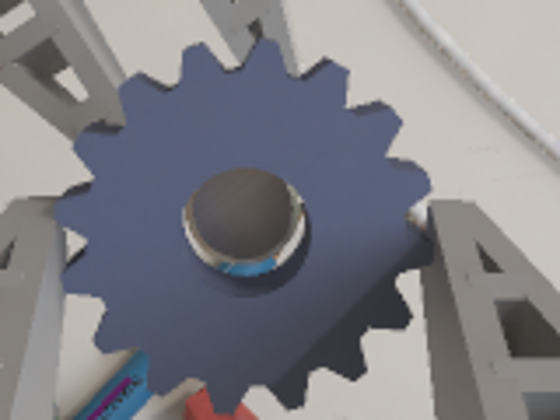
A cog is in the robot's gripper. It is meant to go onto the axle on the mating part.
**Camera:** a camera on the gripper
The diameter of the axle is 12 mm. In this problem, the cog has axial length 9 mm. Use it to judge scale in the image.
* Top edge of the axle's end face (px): (242, 160)
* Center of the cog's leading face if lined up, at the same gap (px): (243, 215)
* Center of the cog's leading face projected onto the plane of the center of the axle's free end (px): (244, 210)
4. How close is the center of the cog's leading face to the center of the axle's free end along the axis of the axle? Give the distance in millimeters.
Unclear from nearly end-on: about 0 to 10 mm. A side view would settle it.
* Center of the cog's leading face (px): (244, 216)
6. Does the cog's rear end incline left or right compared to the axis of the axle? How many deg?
0°
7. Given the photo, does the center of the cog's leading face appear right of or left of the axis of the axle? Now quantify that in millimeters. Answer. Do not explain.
Right, 0.1 mm
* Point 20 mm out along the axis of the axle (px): (245, 248)
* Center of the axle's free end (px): (243, 209)
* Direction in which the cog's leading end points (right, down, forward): [-0.03, -0.19, 0.98]
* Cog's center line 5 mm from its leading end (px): (245, 224)
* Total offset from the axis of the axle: 0.1 mm
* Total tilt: 0°
